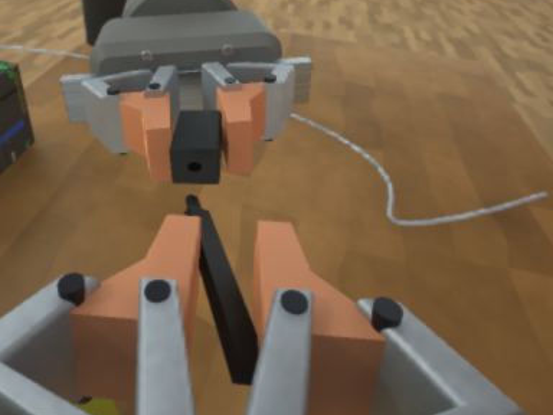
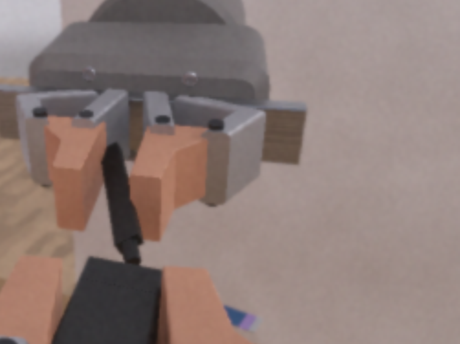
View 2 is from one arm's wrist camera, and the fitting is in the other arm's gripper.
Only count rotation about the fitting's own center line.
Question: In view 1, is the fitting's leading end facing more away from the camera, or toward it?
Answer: away
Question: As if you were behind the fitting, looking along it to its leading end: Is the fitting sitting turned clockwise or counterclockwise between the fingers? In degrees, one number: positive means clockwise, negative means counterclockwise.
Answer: 27
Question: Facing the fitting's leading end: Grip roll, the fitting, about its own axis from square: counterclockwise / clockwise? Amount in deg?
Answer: 27° counterclockwise
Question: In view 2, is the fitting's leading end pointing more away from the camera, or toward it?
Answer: toward
